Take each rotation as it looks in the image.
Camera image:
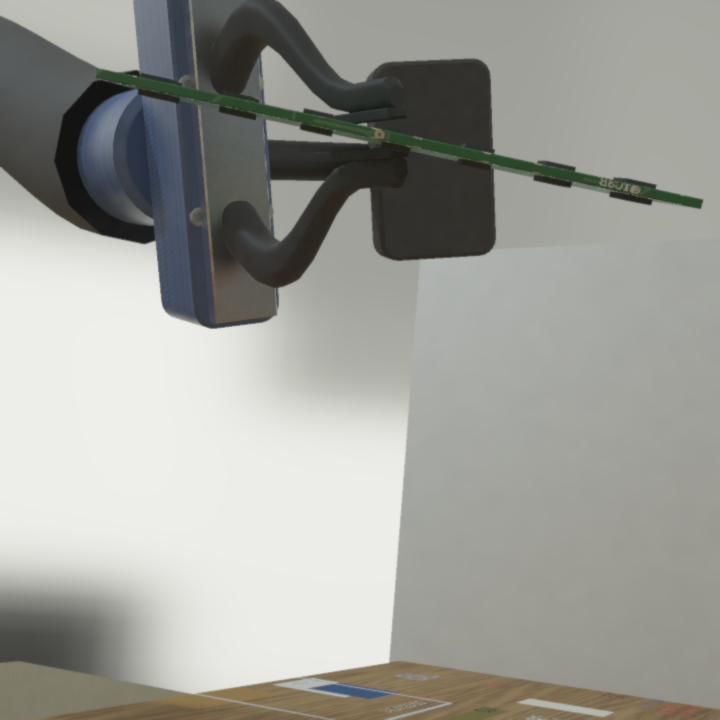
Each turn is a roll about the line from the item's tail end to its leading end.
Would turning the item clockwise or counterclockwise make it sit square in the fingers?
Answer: Counterclockwise

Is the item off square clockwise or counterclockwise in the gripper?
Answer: Clockwise
